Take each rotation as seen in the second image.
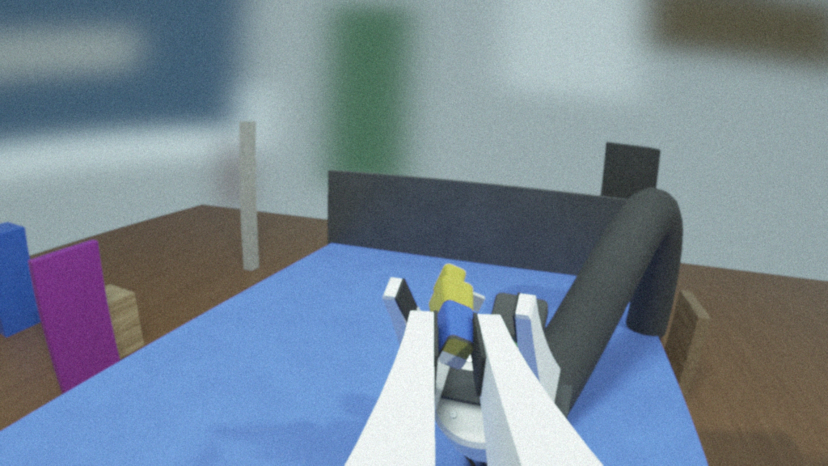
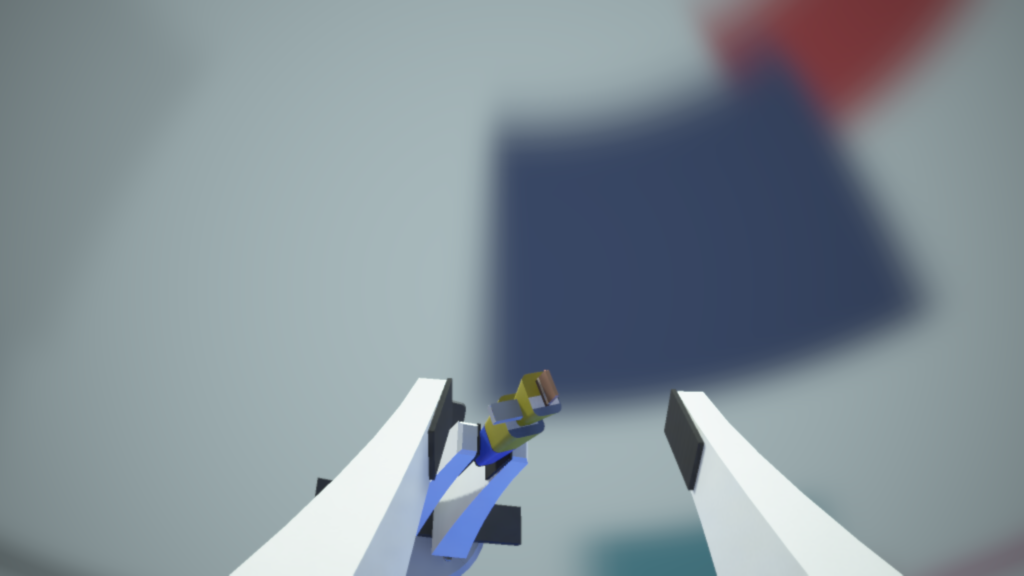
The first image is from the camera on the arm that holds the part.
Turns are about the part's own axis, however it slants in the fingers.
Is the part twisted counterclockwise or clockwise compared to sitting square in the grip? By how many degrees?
21° counterclockwise
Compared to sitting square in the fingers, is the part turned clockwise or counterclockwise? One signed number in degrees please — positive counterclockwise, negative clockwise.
21
